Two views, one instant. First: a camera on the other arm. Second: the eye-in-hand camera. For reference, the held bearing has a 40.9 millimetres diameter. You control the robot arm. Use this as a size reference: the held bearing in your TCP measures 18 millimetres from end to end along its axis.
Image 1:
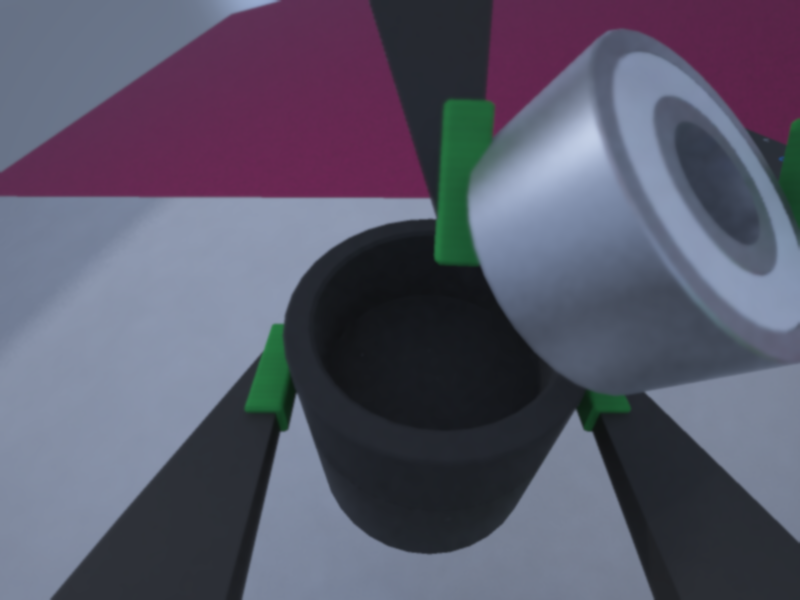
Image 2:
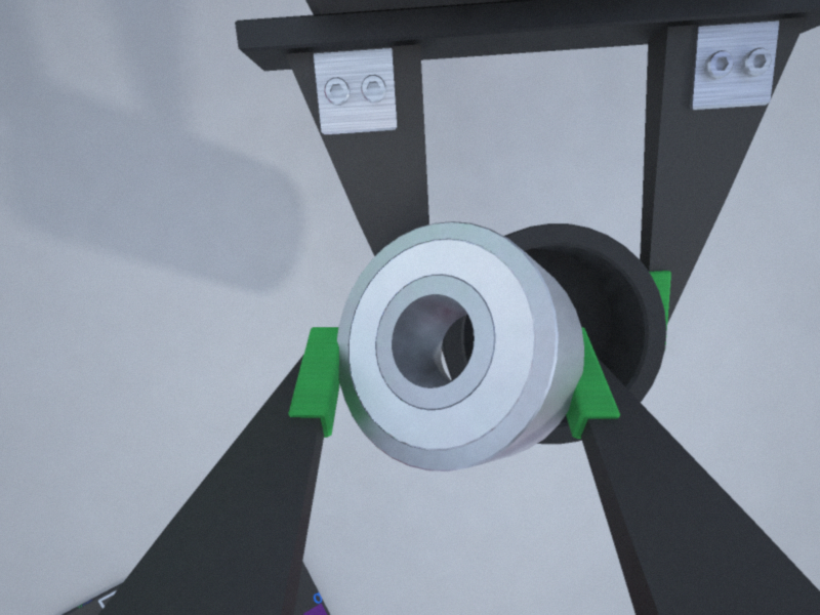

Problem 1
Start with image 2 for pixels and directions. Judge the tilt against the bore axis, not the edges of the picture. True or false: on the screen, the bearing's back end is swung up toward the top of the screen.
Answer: True
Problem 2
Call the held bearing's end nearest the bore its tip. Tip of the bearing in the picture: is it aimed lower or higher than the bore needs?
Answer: lower
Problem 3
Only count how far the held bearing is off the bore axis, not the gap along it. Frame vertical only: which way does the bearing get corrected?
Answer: Toward the top
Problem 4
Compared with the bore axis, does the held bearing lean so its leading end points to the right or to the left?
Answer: right
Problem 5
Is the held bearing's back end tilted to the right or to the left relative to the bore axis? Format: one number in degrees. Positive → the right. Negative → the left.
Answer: -31
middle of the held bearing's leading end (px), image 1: (582, 251)
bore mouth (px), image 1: (437, 312)
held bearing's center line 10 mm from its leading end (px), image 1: (648, 217)
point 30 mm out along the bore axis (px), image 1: (453, 146)
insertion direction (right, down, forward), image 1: [0.00, 0.66, 0.75]
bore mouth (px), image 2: (554, 336)
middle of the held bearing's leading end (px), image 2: (475, 351)
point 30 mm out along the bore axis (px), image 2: (611, 363)
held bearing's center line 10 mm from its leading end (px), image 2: (453, 345)
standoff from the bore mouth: 14 mm
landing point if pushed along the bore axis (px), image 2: (467, 340)
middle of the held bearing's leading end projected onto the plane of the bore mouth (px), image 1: (556, 314)
